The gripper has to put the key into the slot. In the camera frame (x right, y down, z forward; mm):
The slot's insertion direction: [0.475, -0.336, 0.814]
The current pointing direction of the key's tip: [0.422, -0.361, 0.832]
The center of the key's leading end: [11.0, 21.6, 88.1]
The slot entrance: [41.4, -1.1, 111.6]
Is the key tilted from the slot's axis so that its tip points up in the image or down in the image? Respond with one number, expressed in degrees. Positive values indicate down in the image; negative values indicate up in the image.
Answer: -1

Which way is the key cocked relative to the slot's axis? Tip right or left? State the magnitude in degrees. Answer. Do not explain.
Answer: left, 3 deg

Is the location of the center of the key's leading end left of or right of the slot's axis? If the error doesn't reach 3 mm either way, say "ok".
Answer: left

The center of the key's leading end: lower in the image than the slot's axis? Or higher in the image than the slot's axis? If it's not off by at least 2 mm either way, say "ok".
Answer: lower
